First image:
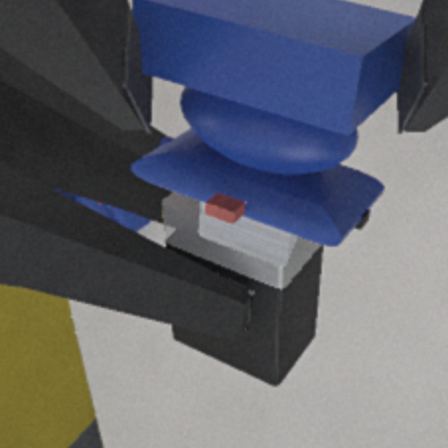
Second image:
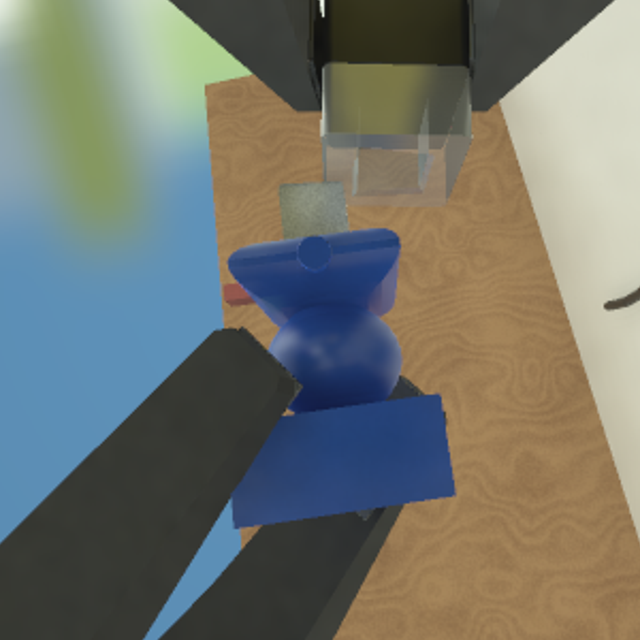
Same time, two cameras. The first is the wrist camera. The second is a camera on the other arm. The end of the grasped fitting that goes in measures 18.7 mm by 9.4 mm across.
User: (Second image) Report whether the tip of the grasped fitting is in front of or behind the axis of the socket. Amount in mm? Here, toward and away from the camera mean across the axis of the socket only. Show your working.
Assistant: The second image: tip at (314, 198), socket at (391, 174)
The first image: tip at (252, 241), socket at (245, 201)
Let g be the gap along the axis, d the offset away from the second image's camera, and s the offset to the right in the second image
s ≈ -11.5 mm
In the second image it looks 3.6 mm out along the axis: 0.94 g + 0.35 d + 0.02 s = 3.6
In the first image it looks 1.4 mm across the axis (right is positive): 0.86 d + 0.51 s = 1.4
Solving: g = 0.9 mm, d = 8.4 mm
Final answer: behind, 8.4 mm
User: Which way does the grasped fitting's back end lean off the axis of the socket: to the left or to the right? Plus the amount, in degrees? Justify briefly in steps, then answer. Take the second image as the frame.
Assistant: Tip at (314, 198)
30 mm back along its center line: (338, 392)
If it were straight, that would be at (310, 393)
The difference has a component of 27.7 px to the right
At about 6.87 px/mm, that's 27.7 / 6.87 = 4.0 mm
Its back end leans asin(4.0 / 30) = 8° that way, so its tip points to the left
Final answer: right, 8 deg
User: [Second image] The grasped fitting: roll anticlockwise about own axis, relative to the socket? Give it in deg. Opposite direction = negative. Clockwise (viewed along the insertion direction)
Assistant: 3
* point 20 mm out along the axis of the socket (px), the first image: (246, 117)
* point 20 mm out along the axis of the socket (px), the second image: (391, 308)
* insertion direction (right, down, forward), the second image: [-0.01, -0.96, 0.29]
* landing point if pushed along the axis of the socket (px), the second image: (314, 192)
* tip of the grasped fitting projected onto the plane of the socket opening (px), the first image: (252, 245)
